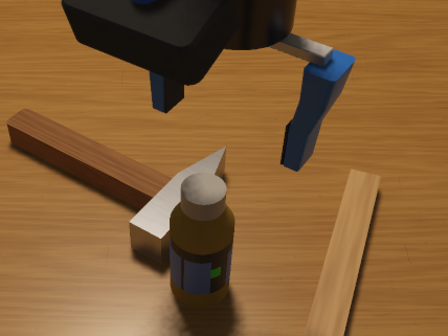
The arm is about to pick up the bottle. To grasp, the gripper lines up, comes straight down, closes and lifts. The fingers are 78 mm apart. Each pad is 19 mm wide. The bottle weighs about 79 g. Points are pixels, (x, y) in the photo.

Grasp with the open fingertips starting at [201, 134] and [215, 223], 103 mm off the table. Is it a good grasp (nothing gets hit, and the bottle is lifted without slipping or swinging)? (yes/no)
no
